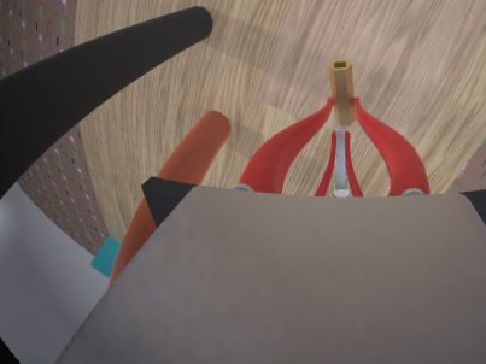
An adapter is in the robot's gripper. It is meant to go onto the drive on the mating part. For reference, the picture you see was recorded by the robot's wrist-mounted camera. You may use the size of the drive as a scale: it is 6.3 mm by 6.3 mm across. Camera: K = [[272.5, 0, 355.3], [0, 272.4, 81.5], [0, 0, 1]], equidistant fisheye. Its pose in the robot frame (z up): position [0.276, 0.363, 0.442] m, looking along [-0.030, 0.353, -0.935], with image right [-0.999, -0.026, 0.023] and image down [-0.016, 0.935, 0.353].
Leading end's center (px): (345, 120)
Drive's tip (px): (340, 127)
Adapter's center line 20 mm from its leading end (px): (343, 95)
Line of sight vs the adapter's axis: 48.6°
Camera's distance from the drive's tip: 19.1 cm
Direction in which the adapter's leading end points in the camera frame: [0.05, 0.83, 0.55]
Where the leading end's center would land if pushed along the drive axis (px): (345, 132)
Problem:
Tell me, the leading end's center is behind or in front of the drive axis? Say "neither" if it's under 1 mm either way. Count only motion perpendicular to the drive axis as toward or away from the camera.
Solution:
In front
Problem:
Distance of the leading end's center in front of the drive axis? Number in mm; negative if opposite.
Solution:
5.6
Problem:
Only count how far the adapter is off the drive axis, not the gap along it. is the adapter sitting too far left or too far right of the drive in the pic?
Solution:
too far right
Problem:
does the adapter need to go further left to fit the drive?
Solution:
yes
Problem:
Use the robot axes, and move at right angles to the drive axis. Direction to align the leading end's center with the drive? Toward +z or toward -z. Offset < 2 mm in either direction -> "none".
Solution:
-z
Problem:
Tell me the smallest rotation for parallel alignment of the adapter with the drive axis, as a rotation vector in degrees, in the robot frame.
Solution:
[2, -1, -5]
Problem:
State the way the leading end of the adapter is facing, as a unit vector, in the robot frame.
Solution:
[-0.08, 0.97, -0.22]
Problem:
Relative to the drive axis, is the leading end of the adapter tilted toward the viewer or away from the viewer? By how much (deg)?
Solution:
1.8° away
